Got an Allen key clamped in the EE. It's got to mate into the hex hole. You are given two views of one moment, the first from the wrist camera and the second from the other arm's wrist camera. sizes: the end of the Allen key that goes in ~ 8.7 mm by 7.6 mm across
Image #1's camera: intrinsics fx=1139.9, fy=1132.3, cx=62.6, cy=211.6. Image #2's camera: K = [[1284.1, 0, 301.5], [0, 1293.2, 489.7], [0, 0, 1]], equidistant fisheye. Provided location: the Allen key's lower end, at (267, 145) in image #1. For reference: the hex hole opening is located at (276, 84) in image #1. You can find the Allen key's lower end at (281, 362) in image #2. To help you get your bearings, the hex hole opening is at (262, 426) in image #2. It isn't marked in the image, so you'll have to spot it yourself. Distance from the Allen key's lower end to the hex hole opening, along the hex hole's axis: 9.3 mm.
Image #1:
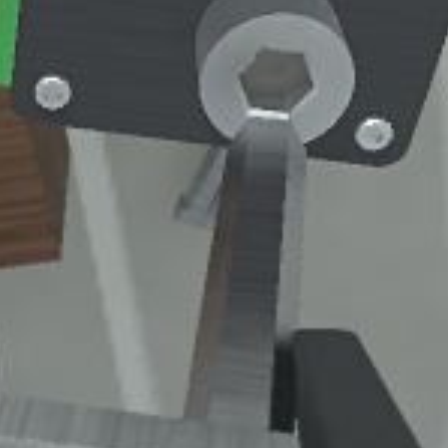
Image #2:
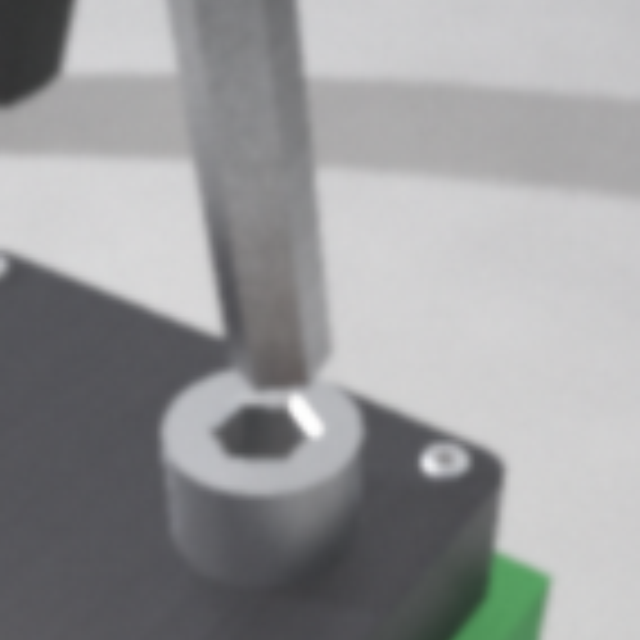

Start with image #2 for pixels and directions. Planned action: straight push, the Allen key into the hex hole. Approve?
Not yet. Tilt the Allen key's rear end 5° right and 7° away from the camera, pivoting on its leading end. Turn it 7° clockwise, as seen from its rear end. Move the Allen key 1.8 mm left and 2.9 mm away from the camera. Then slide it straight in.
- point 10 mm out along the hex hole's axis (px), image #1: (286, 125)
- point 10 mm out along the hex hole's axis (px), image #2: (259, 335)
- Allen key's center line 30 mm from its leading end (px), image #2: (238, 47)
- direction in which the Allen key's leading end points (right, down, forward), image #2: [0.09, 0.65, 0.75]
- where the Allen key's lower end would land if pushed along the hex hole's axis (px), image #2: (282, 447)
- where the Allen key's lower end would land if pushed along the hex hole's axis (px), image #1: (259, 106)
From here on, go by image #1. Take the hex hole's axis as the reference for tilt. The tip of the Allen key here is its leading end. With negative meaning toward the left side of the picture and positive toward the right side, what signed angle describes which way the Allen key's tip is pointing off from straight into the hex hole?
+8°
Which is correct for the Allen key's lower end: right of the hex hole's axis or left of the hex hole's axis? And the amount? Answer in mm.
left, 2.4 mm
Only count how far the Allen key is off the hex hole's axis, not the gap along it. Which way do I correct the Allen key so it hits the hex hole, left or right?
right
